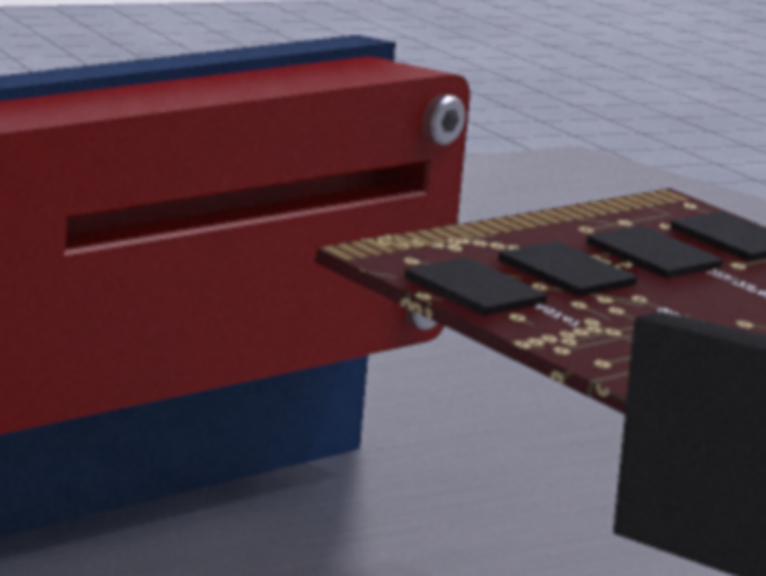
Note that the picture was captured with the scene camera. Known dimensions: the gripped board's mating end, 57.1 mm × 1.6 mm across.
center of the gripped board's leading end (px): (501, 222)
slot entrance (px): (257, 204)
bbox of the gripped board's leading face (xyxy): [318, 188, 664, 260]
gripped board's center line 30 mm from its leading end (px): (723, 320)
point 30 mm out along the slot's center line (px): (439, 255)
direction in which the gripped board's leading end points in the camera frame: [-0.58, -0.44, 0.69]
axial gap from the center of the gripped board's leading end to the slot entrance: 39 mm
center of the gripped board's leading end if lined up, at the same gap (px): (497, 271)
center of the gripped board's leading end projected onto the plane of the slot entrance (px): (258, 160)

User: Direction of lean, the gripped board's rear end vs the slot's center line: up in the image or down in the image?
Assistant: down

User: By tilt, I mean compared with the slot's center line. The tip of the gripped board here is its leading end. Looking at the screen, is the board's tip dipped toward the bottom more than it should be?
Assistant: No

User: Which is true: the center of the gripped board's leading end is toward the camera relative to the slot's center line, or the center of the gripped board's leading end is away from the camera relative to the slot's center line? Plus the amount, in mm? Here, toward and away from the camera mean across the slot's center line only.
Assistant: toward, 2 mm

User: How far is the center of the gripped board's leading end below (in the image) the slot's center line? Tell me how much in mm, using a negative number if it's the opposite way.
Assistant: -5

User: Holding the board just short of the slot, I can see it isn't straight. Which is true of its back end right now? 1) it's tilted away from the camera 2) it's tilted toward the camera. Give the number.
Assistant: 1

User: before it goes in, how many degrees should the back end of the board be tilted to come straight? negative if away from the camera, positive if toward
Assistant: +3°
